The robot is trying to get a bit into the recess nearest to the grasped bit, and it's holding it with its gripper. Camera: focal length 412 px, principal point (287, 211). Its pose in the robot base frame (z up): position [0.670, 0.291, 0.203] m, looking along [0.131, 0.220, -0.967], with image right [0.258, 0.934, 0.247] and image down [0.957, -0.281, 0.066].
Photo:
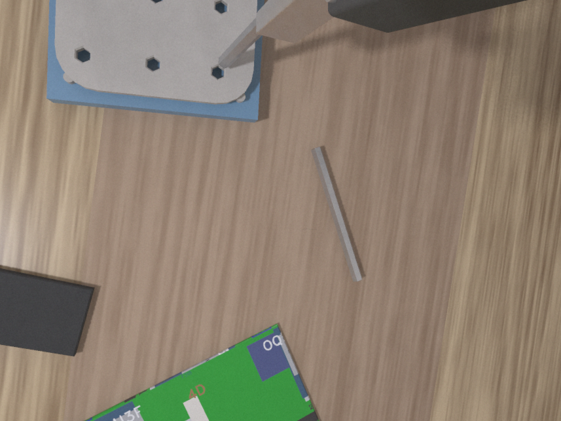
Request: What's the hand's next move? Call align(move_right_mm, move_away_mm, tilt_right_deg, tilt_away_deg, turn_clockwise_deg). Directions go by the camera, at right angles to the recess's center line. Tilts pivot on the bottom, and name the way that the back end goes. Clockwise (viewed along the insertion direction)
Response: align(-1.0, -4.2, -11, -8, 1)

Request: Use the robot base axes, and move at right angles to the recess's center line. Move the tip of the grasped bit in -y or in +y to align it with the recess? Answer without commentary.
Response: -y

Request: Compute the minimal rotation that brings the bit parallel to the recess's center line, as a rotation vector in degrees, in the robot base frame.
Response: [14, 0, 0]

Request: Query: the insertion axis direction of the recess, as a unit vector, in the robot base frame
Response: [0.00, 0.00, -1.00]

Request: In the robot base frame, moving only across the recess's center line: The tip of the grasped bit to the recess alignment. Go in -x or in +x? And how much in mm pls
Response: 3 mm +x

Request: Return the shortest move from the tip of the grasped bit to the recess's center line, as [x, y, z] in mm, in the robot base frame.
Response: [2.9, -3.2, 0.0]

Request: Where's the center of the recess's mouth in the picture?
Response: (218, 71)

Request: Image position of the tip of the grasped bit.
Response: (223, 62)

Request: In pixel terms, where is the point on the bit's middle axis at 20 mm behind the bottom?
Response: (237, 48)

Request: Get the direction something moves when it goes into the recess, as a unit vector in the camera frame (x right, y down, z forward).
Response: [-0.25, -0.07, 0.97]

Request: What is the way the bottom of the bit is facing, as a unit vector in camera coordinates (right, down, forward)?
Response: [-0.46, 0.01, 0.89]

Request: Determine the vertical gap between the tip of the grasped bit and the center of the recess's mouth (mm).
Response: 4

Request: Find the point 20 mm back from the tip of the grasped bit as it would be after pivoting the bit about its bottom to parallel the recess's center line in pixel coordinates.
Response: (228, 50)

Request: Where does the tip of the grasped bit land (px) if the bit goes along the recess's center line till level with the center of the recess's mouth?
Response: (222, 65)
